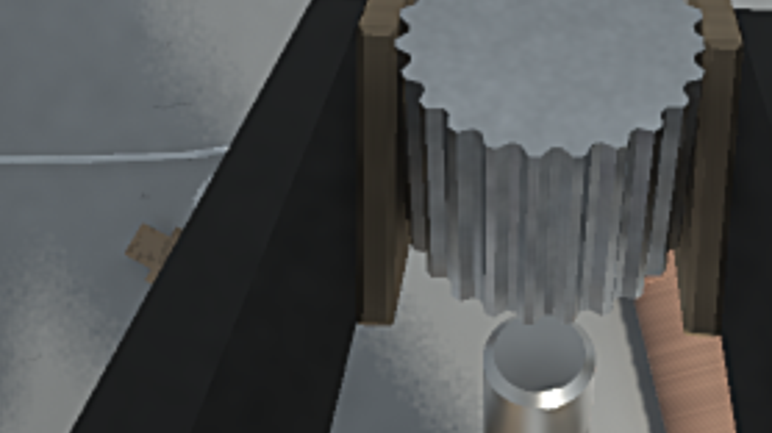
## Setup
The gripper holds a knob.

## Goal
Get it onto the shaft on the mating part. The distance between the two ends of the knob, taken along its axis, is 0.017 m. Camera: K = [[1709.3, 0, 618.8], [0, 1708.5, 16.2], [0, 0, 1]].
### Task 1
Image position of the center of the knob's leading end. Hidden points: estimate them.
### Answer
(545, 207)

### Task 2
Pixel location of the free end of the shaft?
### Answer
(539, 352)

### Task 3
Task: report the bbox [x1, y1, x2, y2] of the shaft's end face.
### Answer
[493, 313, 585, 392]

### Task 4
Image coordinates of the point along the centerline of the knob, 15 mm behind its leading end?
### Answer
(551, 58)

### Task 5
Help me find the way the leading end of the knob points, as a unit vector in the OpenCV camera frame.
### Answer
[-0.06, 0.69, 0.73]

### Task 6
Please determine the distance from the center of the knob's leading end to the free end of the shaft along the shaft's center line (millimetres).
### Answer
14.1 mm

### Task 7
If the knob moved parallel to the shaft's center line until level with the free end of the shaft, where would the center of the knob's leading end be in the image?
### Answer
(540, 323)

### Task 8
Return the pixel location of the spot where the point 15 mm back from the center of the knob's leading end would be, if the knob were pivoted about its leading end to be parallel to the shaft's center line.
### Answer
(551, 57)

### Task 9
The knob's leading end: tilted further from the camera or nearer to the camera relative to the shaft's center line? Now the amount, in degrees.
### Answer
0°

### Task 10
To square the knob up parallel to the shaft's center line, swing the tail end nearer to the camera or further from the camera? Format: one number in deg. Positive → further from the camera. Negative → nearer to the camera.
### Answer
0

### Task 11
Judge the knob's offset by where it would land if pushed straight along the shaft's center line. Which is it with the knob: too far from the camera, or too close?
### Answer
Too far from the camera, 2.4 mm.

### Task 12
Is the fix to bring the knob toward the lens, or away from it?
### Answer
Toward the lens, 2.4 mm.

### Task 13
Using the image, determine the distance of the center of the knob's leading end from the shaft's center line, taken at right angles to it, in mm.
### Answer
2.4 mm
